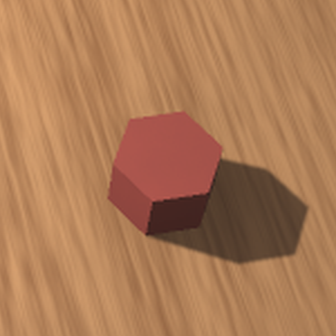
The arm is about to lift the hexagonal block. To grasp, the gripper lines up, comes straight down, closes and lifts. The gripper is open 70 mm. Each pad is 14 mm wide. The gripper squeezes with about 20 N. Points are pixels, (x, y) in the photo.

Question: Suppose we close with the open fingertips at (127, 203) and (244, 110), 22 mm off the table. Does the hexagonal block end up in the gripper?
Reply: Yes
